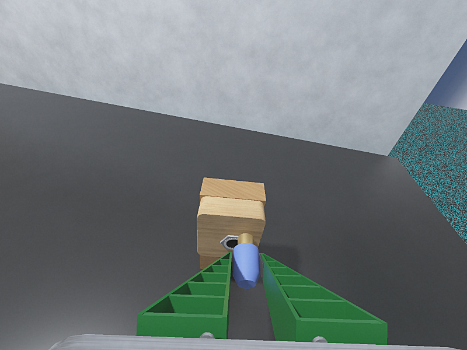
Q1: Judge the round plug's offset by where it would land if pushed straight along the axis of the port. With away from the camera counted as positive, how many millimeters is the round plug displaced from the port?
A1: -12.1 mm

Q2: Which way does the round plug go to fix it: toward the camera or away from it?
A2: Away from the camera, 12.1 mm.

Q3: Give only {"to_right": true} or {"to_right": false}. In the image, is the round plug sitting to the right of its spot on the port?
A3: {"to_right": true}

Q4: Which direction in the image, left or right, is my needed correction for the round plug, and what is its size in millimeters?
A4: Left, 10.5 mm
